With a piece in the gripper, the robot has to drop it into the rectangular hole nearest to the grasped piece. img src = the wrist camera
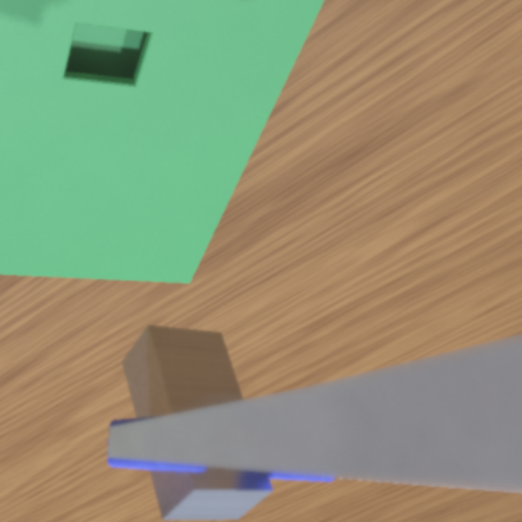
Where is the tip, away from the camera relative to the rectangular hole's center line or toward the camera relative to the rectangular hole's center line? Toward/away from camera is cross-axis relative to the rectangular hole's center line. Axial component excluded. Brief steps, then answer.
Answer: Tip at (171, 346), rectangular hole at (107, 55)
Gap along the axis ≈ 75.5 mm
Pushed straight in, it lands at (99, 81)
Its miss has a component of 22.0 px away from the camera
Scale that way ≈ 4.01 px/mm
Offset = 22.0 / 4.01 = 5.5 mm
So: away

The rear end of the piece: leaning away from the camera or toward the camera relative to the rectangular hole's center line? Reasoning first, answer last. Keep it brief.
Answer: If it were straight, the piece would be seen about 54° from end-on
It's seen about 58° from end-on
Its rear end leans 58 - 54 = 4° away from the camera, so its tip points toward the camera
So: away

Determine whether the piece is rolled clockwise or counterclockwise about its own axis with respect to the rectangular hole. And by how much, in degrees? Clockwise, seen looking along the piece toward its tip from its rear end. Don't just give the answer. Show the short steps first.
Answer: Across its tip, its midline runs from (134, 343) to (206, 350)
Matched to the rectangular hole, that would run from (132, 347) to (209, 346)
So it's rolled about 9° clockwise
So: clockwise, 9°

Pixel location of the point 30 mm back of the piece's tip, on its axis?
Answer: (215, 499)

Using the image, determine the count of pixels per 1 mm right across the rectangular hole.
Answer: 4.7

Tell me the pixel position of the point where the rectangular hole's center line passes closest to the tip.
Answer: (183, 323)
